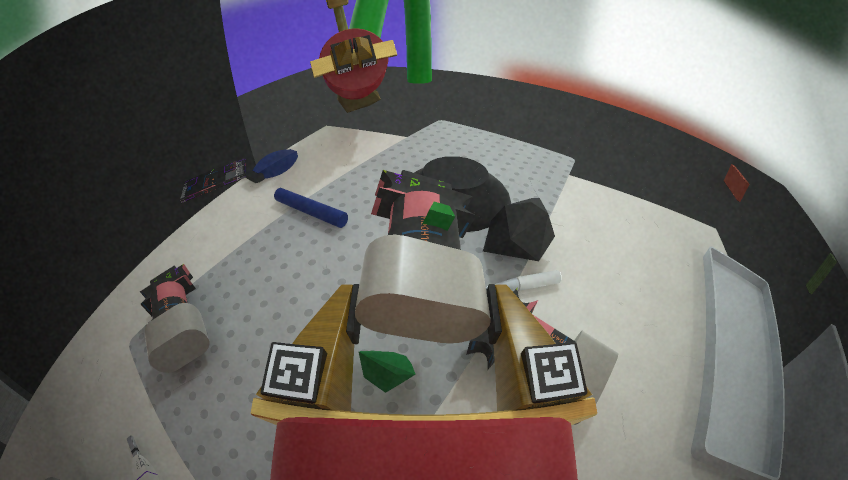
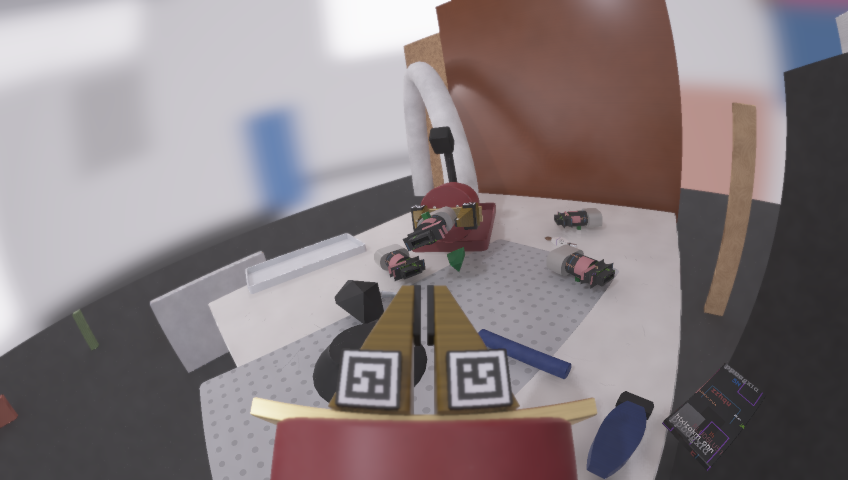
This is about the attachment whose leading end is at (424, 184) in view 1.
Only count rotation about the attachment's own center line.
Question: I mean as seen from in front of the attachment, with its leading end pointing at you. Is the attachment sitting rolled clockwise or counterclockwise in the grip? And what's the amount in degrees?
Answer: Counterclockwise, 20 deg
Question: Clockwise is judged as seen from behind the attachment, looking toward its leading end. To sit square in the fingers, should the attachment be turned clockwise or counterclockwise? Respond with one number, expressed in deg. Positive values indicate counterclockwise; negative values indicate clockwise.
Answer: +20
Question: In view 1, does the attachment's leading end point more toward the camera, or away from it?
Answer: Away
